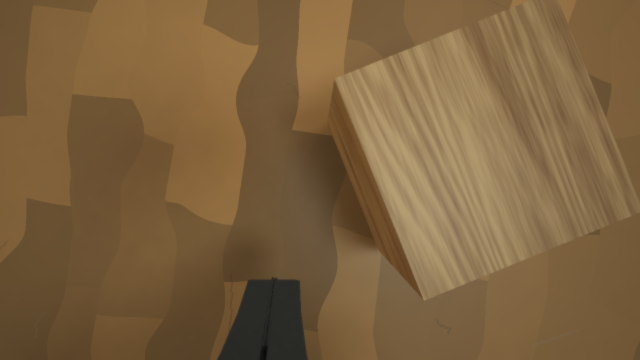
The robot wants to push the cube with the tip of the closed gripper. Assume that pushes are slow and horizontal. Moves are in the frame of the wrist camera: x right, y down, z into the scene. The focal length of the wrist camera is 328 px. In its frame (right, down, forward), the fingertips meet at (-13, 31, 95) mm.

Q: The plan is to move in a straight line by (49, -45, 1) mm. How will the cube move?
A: It slides, and turns clockwise by about 15° (seen from above).

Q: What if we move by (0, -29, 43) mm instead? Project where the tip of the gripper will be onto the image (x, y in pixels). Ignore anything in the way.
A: (289, 185)

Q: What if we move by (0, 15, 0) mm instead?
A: (275, 339)

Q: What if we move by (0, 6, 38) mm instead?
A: (288, 273)

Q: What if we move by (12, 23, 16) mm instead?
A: (316, 341)

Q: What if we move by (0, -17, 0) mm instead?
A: (275, 228)
